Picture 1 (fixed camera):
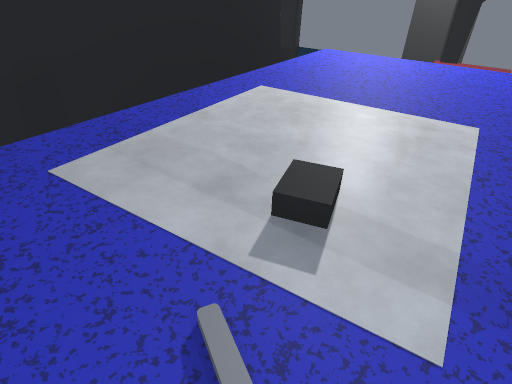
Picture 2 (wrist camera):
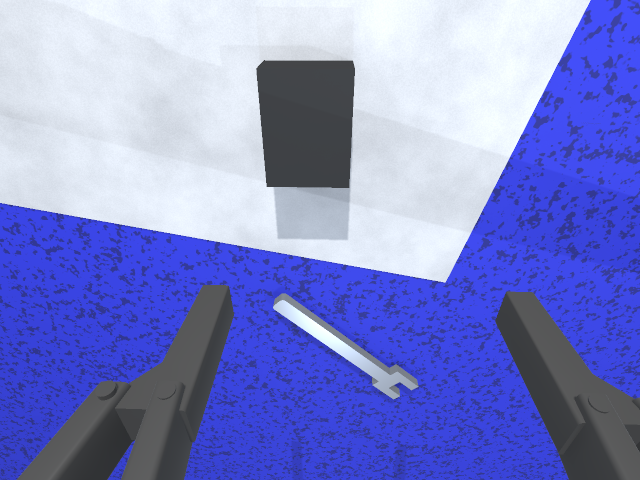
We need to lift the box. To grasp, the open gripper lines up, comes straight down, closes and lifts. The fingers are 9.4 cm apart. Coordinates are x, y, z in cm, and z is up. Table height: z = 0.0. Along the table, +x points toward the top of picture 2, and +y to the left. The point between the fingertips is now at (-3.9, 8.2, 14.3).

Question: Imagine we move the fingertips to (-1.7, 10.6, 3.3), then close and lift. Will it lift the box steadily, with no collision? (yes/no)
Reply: no

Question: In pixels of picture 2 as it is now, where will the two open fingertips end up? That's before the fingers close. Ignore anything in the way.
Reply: (228, 136) and (395, 138)

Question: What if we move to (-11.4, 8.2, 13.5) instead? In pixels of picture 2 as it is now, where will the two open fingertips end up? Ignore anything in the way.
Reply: (255, 404) and (452, 410)

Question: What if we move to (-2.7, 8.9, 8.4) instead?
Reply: (241, 193) and (445, 197)

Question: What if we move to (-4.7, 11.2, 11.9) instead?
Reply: (175, 272) and (400, 277)

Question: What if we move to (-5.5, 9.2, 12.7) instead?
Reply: (221, 302) and (451, 307)

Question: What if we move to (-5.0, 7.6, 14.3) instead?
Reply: (252, 323) and (509, 329)

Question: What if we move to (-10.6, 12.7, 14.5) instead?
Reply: (151, 411) and (359, 417)

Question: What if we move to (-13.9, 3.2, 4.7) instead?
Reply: (350, 312) and (484, 315)
